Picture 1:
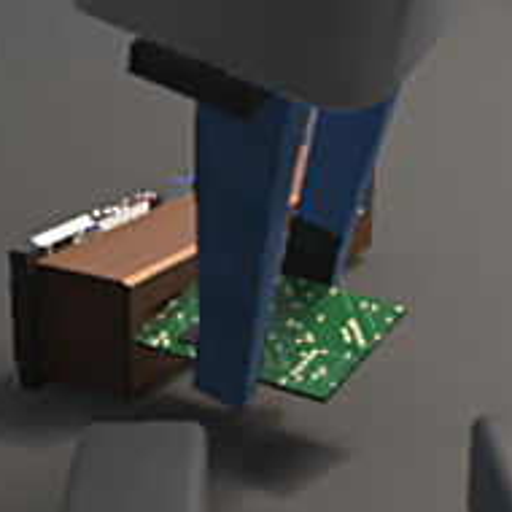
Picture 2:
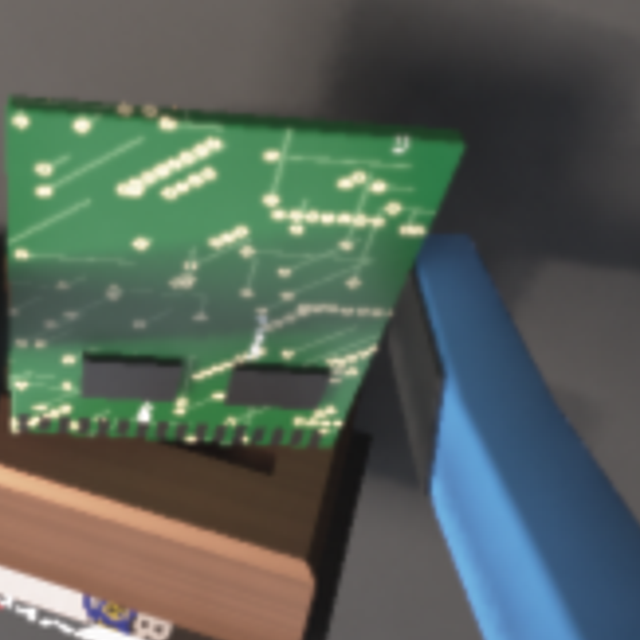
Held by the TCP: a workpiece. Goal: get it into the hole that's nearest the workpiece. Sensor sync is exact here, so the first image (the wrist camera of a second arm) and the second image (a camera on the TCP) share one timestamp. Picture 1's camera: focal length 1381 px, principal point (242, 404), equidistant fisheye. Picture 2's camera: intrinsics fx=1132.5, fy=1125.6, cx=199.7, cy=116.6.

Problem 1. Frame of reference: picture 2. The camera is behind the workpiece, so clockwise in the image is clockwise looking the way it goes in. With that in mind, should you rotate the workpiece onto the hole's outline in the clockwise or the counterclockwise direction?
Rotate it in the clockwise direction.

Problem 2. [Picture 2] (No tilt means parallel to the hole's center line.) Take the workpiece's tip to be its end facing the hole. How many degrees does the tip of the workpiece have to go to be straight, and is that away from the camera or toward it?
2°, toward the camera

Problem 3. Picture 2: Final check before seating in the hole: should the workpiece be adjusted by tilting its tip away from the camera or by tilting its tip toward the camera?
It should be adjusted by tilting its tip 2° toward the camera.

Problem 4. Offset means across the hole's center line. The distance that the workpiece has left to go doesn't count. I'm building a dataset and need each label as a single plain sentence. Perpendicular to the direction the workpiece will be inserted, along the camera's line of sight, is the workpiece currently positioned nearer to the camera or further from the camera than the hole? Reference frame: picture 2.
It is positioned nearer to the camera.

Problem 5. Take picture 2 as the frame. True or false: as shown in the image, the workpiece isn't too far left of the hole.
True

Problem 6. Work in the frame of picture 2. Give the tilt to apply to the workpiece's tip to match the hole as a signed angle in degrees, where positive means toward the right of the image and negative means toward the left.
+5°

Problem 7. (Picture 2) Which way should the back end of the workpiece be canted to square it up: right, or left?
It should be canted left.
